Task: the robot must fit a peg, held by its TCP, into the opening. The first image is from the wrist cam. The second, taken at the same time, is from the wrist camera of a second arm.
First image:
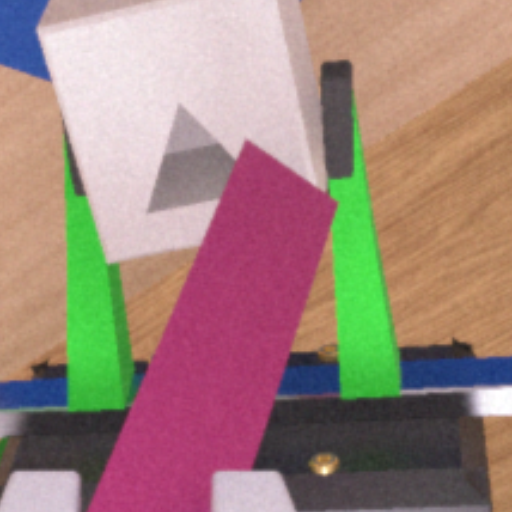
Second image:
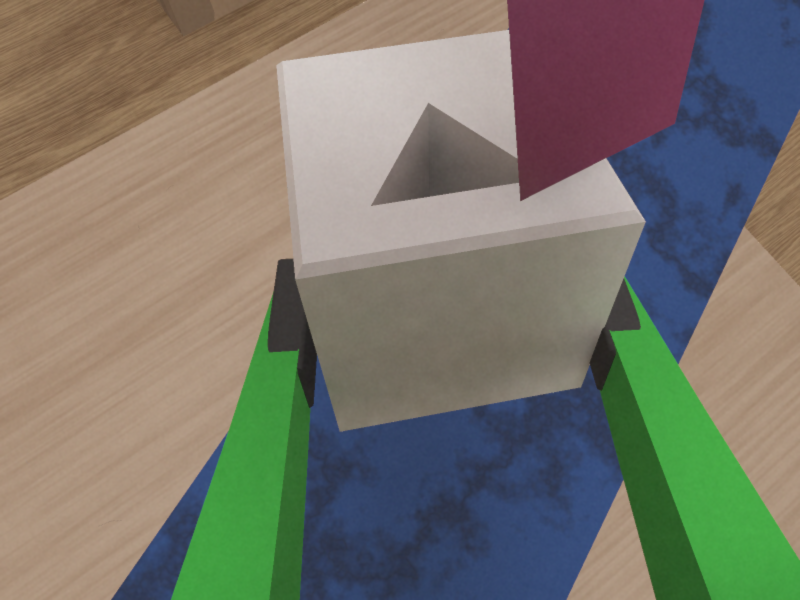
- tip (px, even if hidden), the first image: [276, 189]

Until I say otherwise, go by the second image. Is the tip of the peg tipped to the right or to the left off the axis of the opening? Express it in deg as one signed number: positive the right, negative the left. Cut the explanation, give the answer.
8

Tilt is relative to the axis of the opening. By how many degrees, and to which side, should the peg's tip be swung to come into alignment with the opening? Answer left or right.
8 degrees, left

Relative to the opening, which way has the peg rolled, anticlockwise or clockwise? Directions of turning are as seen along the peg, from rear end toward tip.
anticlockwise

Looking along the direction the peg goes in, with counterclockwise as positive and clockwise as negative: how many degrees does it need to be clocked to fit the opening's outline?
-13°

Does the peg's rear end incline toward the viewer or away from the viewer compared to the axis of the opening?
toward

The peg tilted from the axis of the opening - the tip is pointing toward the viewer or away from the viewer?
away
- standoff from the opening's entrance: 3.9 mm
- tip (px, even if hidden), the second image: [569, 138]
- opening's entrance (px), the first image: [196, 169]
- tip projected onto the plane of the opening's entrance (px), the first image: [277, 179]
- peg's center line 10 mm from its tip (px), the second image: [572, 59]
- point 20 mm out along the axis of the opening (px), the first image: [186, 223]
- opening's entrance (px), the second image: [448, 159]
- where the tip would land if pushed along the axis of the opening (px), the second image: [563, 167]
